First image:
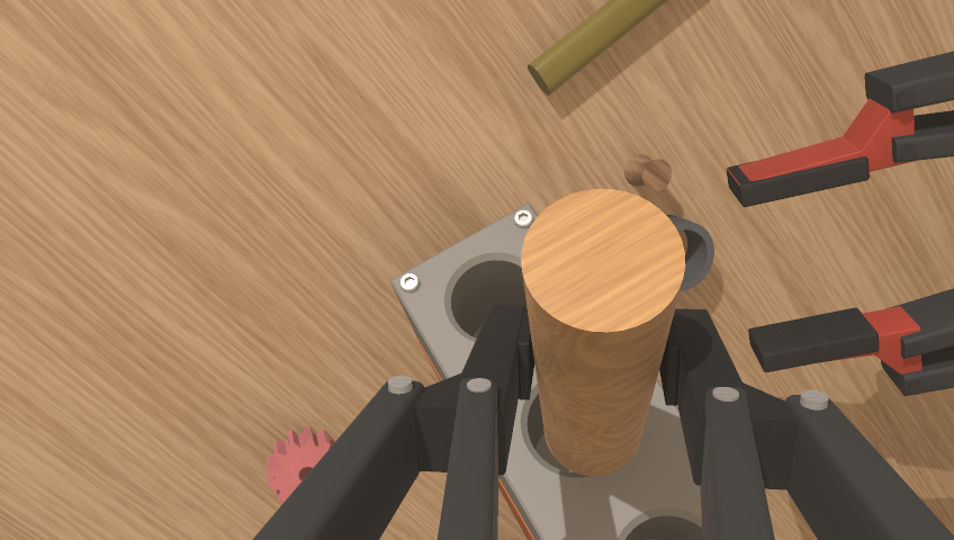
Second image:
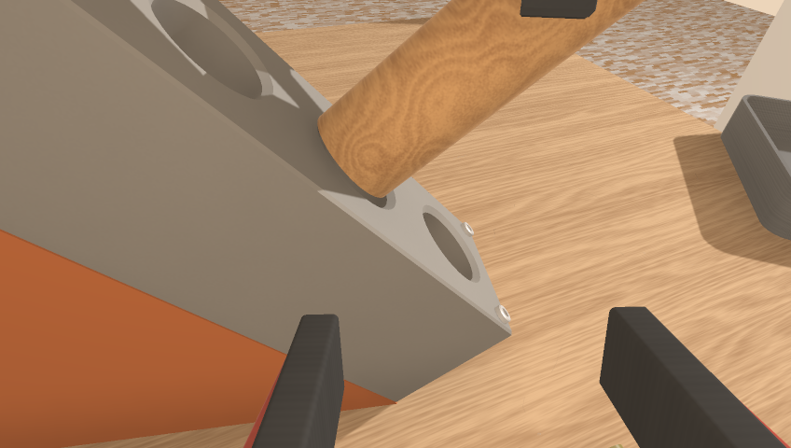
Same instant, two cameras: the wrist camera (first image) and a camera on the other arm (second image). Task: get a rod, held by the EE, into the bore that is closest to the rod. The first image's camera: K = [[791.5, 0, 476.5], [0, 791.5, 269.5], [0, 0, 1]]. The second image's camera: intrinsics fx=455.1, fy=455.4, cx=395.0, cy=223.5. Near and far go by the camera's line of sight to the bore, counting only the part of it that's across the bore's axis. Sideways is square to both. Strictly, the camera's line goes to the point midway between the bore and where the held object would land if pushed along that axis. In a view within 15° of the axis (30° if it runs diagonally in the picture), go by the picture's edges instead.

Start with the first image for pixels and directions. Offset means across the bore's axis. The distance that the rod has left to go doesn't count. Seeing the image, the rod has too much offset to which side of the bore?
The right
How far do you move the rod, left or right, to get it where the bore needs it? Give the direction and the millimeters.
4.9 mm left
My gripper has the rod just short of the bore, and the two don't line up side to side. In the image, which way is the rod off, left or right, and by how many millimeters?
Right, 4.9 mm
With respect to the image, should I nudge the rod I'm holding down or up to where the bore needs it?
up
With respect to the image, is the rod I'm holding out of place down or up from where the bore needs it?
down
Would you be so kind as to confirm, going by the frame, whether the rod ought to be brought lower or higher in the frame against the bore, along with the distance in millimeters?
Higher, 2.5 mm
